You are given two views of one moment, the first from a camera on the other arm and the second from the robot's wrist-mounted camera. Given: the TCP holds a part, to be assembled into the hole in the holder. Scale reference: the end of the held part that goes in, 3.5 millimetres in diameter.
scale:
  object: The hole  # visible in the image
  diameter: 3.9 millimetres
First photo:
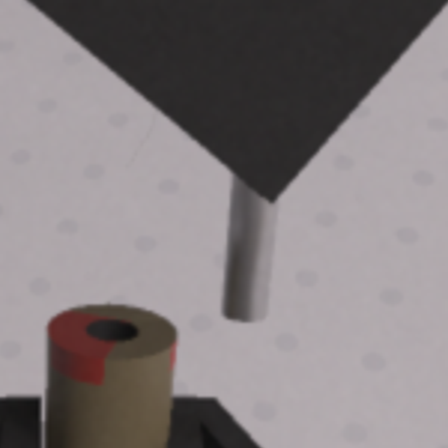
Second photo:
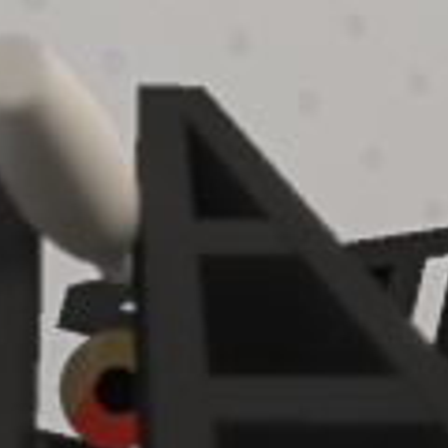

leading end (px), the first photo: [244, 314]
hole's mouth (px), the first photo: [112, 330]
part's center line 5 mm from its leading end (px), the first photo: [250, 247]
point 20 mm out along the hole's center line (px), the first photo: [128, 29]
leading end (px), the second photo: [118, 262]
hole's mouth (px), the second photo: [118, 390]
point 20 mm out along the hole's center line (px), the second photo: [125, 380]
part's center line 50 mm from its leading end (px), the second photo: [35, 114]
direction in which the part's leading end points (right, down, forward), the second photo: [0.09, 0.16, 0.98]
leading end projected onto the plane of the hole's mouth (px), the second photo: [118, 263]
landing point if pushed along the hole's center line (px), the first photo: [243, 321]
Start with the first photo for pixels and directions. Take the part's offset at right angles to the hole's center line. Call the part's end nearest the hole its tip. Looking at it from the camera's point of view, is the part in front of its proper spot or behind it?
behind
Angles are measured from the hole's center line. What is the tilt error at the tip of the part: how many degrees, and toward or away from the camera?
5° toward the camera
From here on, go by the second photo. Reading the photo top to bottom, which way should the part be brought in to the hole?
Toward the bottom
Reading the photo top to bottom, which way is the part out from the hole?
Toward the top
